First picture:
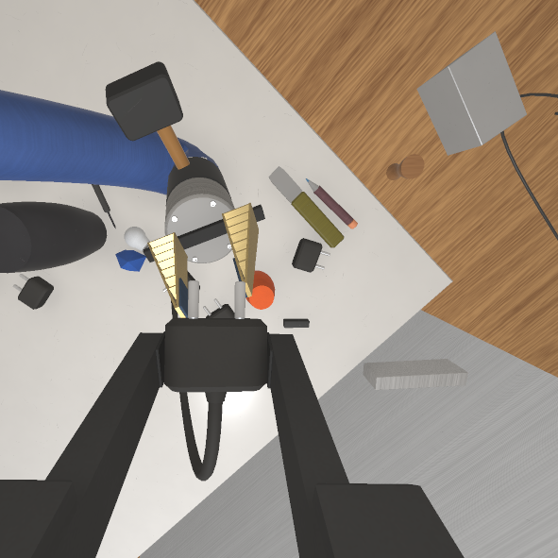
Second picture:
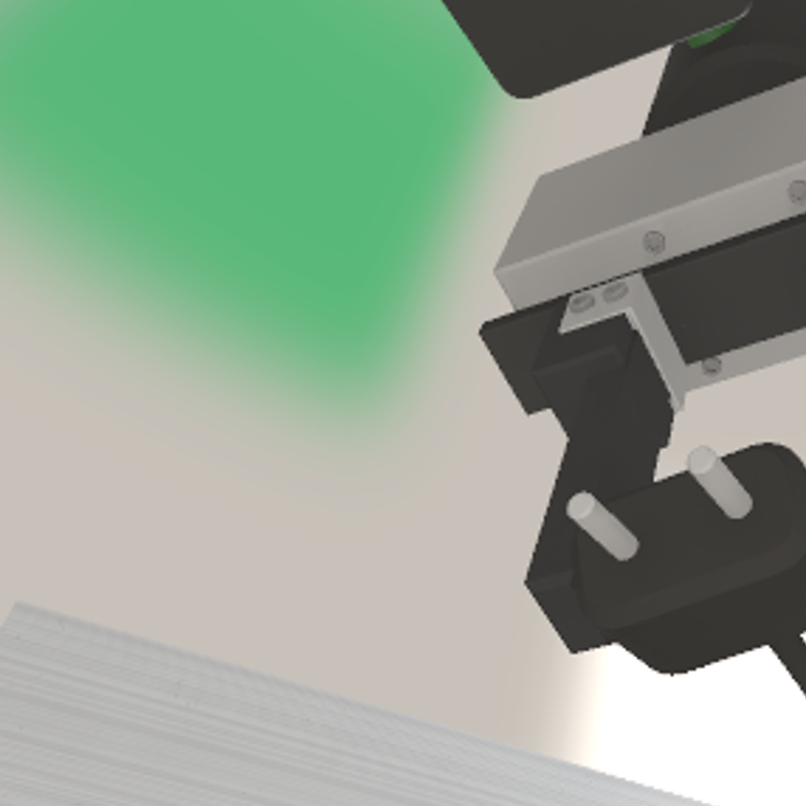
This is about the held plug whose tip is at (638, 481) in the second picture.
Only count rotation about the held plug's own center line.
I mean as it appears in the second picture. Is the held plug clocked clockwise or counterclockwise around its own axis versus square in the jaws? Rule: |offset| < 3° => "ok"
counterclockwise
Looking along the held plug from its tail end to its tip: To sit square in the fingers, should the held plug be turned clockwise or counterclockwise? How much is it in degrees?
counterclockwise, 5°
